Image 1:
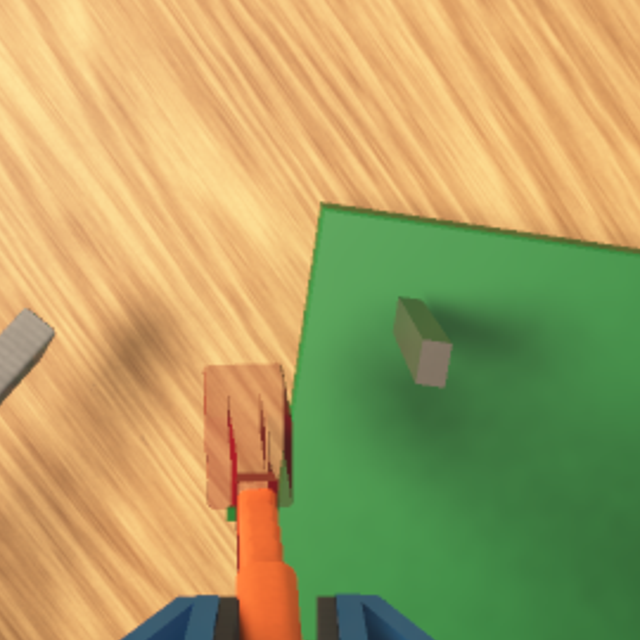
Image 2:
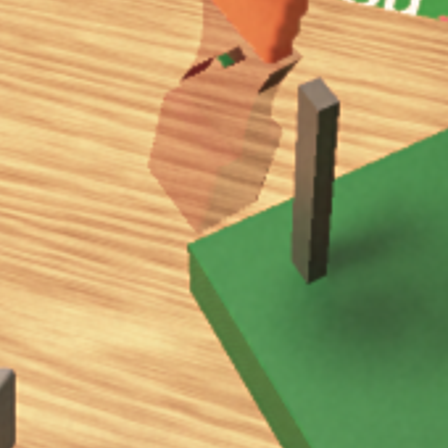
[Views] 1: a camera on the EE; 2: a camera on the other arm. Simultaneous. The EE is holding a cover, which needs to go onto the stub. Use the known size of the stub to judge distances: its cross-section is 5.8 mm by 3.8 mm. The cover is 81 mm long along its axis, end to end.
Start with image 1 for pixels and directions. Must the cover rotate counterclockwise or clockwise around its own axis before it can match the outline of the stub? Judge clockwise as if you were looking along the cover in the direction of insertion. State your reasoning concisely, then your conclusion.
Across its leading end, its midline runs from (204, 408) to (282, 405)
Matched to the stub, that would run from (204, 402) to (282, 411)
So it's rolled about 9° counterclockwise
Answer: clockwise
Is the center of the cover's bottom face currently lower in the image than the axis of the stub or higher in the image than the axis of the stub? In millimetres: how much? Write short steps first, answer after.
Leading end at (243, 407), stub at (433, 363)
Gap along the axis ≈ 2.5 mm
Pushed straight on, it lands at (244, 403)
Its miss has a component of 40.1 px toward the bottom of the picture
Scale that way ≈ 7.62 px/mm
Offset = 40.1 / 7.62 = 5.3 mm
Answer: lower, 5.3 mm
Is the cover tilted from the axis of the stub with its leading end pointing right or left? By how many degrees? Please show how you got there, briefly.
Leading end at (243, 407)
50 mm back along its center line: (266, 620)
If it were straight, that would be at (224, 516)
The difference has a component of 41.4 px right
At about 10.61 px/mm, that's 41.4 / 10.61 = 3.9 mm
Its tail end leans asin(3.9 / 50) = 4° that way, so its leading end points left
Answer: left, 4°
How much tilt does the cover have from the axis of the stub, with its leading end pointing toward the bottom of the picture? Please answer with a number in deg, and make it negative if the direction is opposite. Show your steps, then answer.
Leading end at (243, 407)
50 mm back along its center line: (266, 620)
If it were straight, that would be at (224, 516)
The difference has a component of 108.6 px toward the bottom of the picture
At about 10.17 px/mm, that's 108.6 / 10.17 = 10.7 mm
Its tail end leans asin(10.7 / 50) = 12° that way, so its leading end points toward the top of the picture
Answer: -12
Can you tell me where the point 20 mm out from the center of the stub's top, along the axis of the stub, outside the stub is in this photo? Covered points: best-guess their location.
(450, 394)
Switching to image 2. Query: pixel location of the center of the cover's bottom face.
(202, 183)
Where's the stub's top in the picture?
(319, 93)
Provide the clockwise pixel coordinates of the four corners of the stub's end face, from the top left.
(298, 85), (320, 76), (340, 101), (318, 110)
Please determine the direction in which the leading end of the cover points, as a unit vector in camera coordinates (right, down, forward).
[-0.24, 0.65, 0.72]
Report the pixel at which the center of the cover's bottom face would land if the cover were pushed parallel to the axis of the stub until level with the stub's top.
(202, 195)
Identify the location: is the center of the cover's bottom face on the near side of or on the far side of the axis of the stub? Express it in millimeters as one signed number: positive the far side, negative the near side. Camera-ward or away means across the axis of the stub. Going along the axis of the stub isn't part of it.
-19.1
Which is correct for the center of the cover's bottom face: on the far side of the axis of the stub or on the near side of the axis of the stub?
near side
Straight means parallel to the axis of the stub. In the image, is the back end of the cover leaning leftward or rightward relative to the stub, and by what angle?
Rightward, 11°
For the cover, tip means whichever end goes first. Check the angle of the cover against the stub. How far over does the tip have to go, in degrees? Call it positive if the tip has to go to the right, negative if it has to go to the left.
+11°
